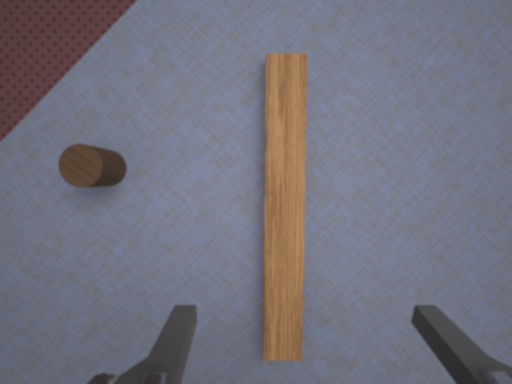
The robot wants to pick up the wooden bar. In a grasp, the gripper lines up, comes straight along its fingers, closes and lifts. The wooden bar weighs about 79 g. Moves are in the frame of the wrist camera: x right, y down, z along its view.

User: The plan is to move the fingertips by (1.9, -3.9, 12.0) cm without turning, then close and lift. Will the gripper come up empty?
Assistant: No

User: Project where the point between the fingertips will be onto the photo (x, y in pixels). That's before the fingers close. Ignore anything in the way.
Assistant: (302, 206)

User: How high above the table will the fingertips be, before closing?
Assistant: 1.1 cm

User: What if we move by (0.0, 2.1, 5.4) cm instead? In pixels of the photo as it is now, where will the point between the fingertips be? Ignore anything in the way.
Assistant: (289, 307)

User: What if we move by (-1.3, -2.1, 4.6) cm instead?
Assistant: (268, 242)

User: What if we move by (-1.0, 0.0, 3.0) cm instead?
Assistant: (276, 288)
